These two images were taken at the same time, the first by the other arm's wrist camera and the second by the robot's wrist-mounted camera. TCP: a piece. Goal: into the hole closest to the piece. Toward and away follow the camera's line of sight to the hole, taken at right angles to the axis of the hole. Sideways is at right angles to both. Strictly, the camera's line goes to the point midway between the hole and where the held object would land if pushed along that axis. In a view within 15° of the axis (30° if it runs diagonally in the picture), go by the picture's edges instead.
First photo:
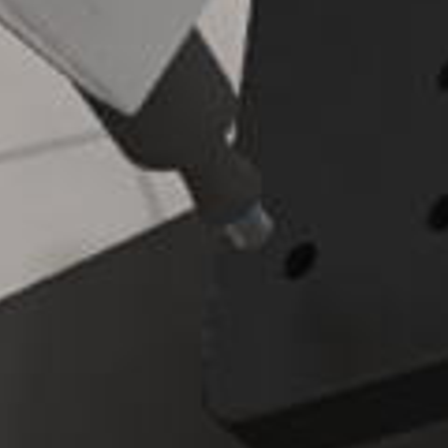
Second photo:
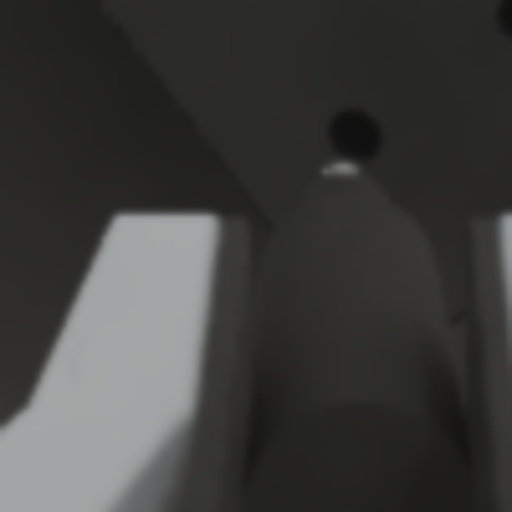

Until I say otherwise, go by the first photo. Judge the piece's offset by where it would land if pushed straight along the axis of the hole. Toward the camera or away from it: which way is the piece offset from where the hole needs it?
Toward
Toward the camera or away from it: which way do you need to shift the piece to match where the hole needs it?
Away
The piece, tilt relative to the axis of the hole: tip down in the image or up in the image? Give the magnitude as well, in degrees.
9° down
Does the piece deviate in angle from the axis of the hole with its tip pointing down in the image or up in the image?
Down
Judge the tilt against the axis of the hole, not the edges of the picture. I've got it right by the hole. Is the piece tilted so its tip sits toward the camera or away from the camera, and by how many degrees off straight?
Tip away from the camera, 15°
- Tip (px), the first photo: [253, 232]
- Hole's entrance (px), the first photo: [298, 261]
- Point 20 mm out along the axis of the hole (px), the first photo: [178, 152]
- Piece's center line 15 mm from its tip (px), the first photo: [198, 150]
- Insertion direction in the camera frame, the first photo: [0.58, 0.49, 0.65]
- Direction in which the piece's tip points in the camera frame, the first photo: [0.34, 0.48, 0.81]
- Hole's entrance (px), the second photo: [354, 135]
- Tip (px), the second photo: [342, 188]
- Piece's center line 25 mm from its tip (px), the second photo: [349, 305]
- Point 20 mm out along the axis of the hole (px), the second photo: [283, 241]
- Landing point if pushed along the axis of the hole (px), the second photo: [367, 150]
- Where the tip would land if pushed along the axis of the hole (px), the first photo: [298, 272]
